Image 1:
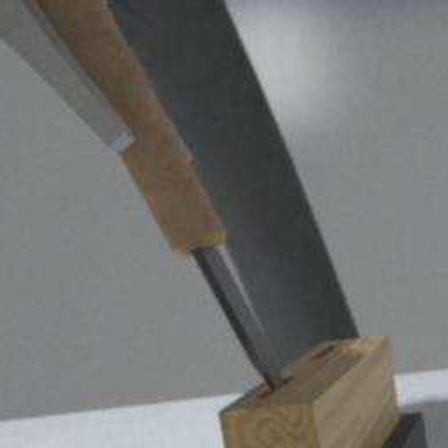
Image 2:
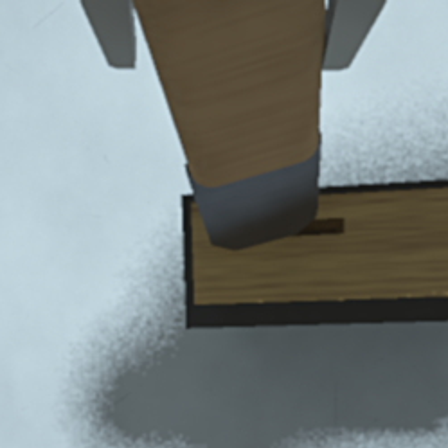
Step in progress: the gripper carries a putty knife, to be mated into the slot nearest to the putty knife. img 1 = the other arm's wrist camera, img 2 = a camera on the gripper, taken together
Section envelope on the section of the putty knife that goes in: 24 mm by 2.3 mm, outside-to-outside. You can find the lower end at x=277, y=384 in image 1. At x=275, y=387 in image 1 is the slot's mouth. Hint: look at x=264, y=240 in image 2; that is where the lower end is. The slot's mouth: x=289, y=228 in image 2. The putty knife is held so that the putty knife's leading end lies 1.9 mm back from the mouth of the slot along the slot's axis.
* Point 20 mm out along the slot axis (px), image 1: x=262, y=313
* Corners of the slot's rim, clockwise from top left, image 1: x=252, y=399, x=283, y=378, x=296, y=376, x=266, y=398
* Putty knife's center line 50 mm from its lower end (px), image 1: x=179, y=202
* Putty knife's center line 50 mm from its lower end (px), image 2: x=245, y=106
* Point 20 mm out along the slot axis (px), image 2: x=290, y=216
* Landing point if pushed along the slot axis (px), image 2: x=264, y=241
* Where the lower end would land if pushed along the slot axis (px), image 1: x=278, y=391

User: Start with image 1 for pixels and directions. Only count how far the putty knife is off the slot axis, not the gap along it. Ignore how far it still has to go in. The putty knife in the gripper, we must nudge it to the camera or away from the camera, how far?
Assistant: Away from the camera, 6.3 mm.

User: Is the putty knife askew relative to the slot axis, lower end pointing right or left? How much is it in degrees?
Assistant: Right, 18°

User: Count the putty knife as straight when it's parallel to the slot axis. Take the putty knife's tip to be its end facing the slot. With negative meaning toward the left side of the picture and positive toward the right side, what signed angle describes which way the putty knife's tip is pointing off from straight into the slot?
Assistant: +18°

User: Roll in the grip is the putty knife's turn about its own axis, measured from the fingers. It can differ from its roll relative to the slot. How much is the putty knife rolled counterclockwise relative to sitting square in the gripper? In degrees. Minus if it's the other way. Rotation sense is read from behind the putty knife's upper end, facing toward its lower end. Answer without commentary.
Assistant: 12

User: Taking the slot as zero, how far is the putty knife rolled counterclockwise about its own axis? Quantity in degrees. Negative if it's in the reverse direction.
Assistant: 13

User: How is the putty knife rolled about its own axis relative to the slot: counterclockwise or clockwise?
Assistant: Counterclockwise

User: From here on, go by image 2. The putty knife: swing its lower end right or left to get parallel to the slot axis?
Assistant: Left
